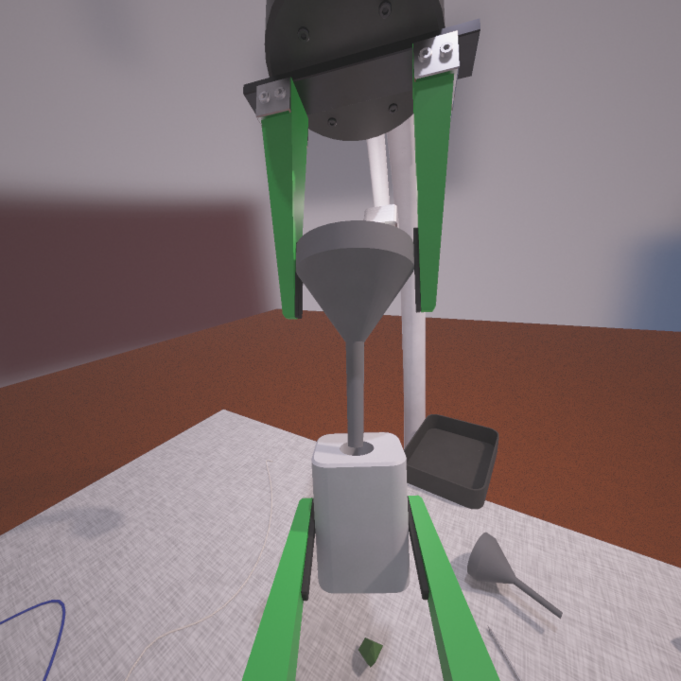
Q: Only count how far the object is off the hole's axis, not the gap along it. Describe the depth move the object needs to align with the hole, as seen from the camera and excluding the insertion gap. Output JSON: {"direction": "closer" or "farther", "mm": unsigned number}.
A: {"direction": "farther", "mm": 4.2}
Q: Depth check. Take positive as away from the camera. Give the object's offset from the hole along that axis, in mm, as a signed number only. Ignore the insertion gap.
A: -4.2
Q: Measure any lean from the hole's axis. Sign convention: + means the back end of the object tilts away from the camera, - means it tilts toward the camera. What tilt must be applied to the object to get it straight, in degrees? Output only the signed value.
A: -11
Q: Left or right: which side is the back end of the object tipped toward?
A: Right
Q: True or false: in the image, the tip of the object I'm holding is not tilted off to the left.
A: False
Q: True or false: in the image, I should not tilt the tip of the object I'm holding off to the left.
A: True
